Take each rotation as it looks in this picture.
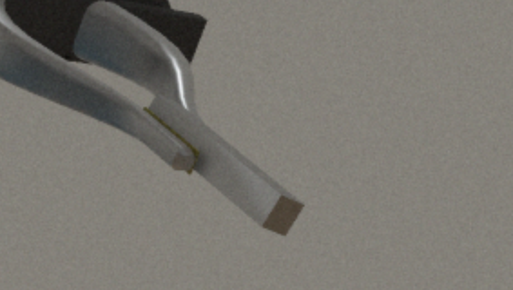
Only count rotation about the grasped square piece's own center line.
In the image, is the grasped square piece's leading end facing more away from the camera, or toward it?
toward

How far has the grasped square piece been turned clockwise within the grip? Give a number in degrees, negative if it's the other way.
13

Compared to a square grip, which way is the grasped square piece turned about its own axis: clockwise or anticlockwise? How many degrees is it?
13° clockwise
